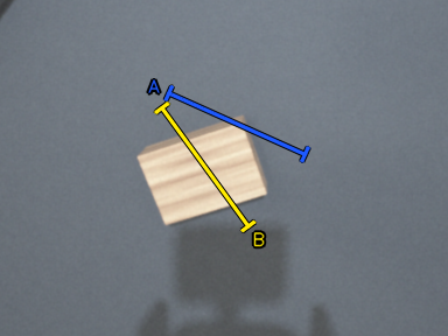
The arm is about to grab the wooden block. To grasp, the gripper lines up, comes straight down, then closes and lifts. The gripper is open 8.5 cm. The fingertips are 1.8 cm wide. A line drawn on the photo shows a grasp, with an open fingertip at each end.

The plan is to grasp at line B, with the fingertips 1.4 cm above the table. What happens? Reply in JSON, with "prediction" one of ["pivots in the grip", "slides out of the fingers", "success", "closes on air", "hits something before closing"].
{"prediction": "success"}
